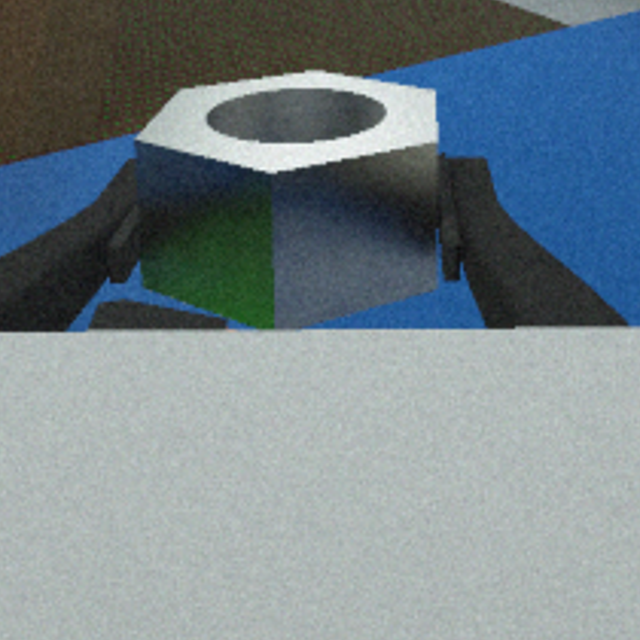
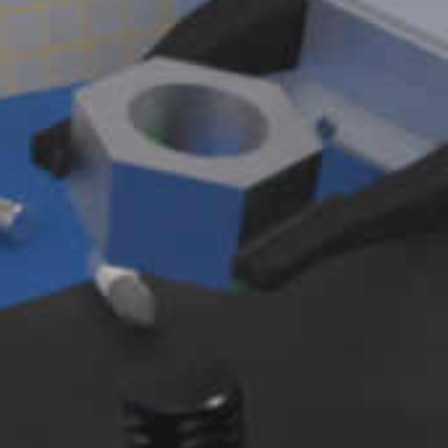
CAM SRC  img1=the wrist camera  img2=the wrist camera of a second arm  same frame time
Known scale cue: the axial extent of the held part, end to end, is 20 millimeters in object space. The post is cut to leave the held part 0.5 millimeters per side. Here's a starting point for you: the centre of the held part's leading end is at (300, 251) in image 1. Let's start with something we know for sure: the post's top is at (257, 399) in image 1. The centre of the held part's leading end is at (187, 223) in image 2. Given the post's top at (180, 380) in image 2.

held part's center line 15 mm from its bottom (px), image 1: (298, 150)
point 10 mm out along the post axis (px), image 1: (273, 341)
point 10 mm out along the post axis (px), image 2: (174, 332)
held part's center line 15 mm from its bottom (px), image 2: (196, 148)
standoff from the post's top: 28.8 mm
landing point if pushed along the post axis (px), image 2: (202, 365)
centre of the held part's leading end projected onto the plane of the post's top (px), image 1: (251, 429)
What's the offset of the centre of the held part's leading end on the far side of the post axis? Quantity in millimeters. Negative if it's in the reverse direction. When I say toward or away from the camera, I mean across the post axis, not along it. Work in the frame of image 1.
-7.0
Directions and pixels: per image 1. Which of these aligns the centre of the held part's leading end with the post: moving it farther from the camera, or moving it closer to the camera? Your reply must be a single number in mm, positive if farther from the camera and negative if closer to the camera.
7.0
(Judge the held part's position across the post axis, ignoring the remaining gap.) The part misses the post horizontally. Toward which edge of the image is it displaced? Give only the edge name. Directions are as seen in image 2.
right
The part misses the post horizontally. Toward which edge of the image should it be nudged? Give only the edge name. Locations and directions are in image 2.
left
